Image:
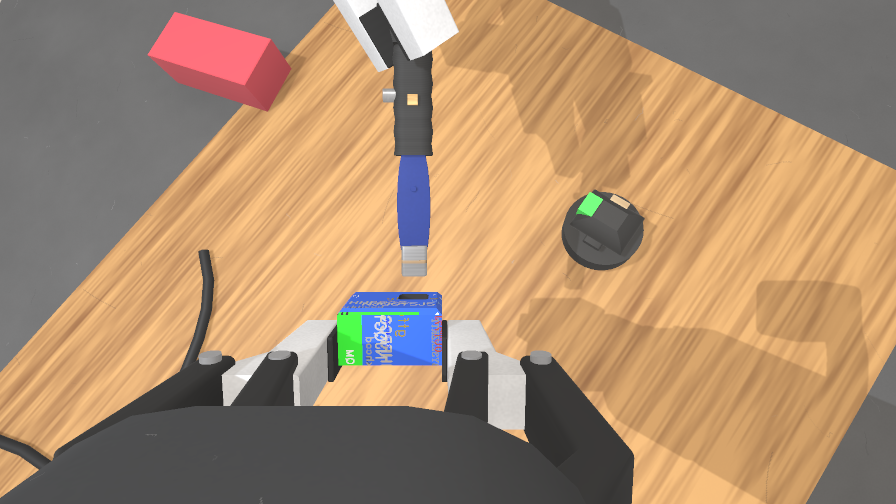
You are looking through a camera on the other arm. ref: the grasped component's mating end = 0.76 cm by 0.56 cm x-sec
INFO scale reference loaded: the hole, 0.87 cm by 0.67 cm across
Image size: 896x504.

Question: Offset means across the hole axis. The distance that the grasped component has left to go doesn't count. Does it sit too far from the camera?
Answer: Yes.
